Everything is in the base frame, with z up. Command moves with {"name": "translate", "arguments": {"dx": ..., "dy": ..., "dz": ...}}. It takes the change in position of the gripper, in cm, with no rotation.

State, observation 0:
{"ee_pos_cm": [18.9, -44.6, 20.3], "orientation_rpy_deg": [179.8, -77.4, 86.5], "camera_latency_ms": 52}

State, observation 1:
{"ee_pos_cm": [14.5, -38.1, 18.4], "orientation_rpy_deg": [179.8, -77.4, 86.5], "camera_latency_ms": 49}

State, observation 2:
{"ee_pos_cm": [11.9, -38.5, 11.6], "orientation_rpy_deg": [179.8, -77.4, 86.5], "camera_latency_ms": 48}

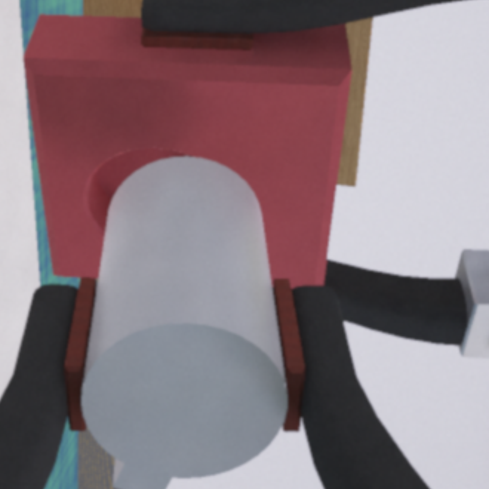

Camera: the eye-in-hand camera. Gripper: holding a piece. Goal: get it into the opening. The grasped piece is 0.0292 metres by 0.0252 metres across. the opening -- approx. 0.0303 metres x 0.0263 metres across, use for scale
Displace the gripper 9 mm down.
{"name": "translate", "arguments": {"dx": 0.0, "dy": 0.0, "dz": -0.9}}
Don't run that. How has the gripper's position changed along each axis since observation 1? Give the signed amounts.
[-2.6, -0.4, -6.8]
